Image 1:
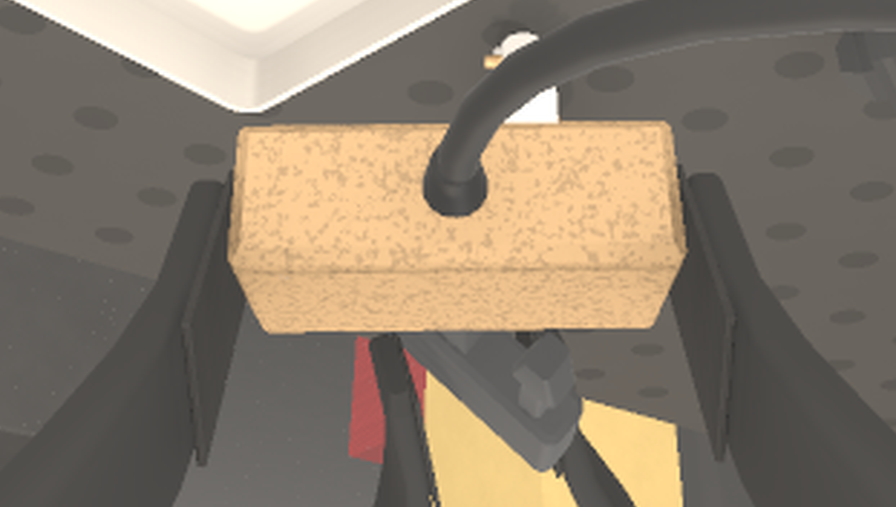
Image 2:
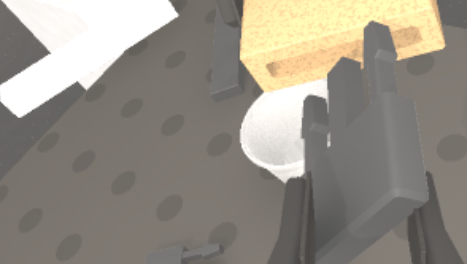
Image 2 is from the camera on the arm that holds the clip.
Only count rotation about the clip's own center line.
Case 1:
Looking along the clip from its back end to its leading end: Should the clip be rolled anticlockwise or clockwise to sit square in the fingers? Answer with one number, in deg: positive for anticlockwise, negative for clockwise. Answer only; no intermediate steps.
+32
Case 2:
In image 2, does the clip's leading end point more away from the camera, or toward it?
Away
